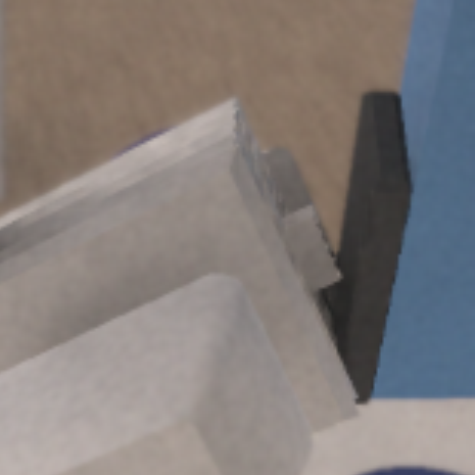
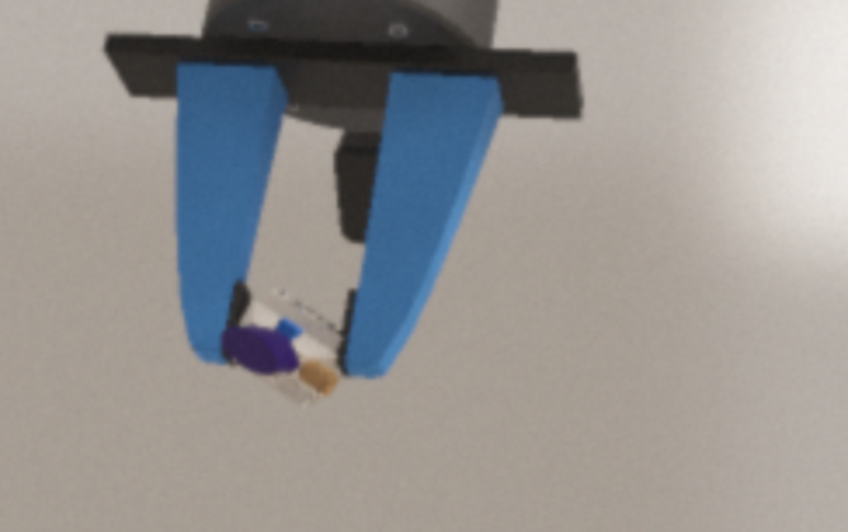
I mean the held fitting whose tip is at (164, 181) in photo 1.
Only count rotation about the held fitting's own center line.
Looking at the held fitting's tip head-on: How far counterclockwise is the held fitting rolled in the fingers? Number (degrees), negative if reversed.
-27
